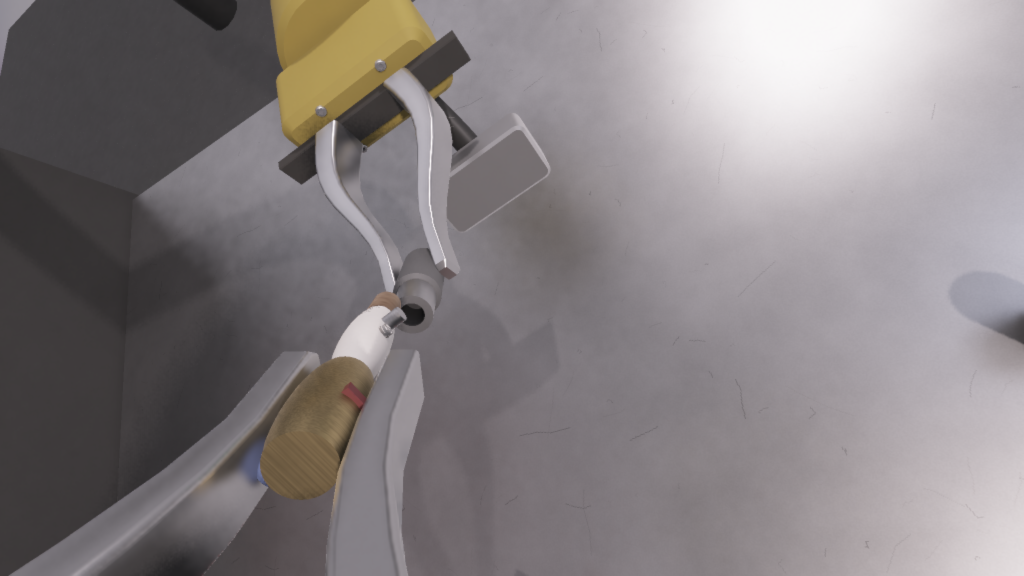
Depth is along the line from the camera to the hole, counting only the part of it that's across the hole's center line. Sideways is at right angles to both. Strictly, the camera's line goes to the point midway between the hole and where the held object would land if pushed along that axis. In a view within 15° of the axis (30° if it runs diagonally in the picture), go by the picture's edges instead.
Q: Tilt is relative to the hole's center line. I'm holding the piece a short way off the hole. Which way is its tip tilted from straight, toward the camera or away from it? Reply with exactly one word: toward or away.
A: away
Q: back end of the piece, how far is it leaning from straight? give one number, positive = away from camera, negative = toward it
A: -10°
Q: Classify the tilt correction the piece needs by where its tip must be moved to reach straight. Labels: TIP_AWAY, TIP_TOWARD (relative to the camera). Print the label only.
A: TIP_TOWARD
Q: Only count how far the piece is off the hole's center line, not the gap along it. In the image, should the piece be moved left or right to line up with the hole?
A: Right
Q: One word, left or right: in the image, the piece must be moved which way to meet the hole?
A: right
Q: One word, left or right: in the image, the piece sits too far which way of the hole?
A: left
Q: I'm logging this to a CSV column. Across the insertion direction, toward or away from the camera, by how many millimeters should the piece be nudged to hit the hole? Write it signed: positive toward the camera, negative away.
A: -7
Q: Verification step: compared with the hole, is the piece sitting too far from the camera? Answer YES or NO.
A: NO
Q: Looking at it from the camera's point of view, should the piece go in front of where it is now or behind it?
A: behind
